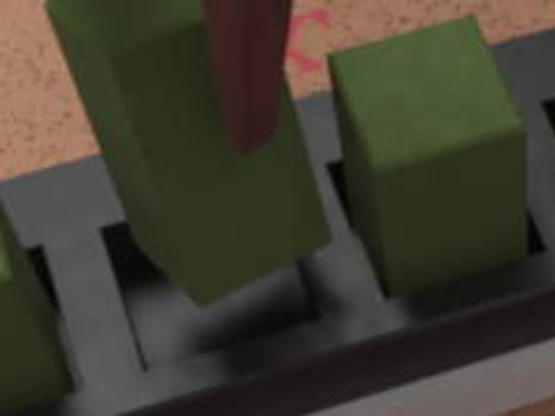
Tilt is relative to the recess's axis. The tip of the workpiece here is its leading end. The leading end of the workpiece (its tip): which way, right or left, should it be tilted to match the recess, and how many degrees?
Left, 2°
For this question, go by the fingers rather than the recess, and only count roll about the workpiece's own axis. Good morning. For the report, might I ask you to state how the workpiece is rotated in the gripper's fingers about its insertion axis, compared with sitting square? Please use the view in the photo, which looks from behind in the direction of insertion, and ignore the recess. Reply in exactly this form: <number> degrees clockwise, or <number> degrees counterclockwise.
13 degrees clockwise
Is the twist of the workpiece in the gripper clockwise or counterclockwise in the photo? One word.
clockwise
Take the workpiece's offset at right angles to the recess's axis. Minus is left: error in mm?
4.6 mm
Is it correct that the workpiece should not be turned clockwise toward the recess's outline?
No
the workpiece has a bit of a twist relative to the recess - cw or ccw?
ccw
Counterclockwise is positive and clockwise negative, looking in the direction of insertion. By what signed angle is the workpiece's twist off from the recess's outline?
+16°
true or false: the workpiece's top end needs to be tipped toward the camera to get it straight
true
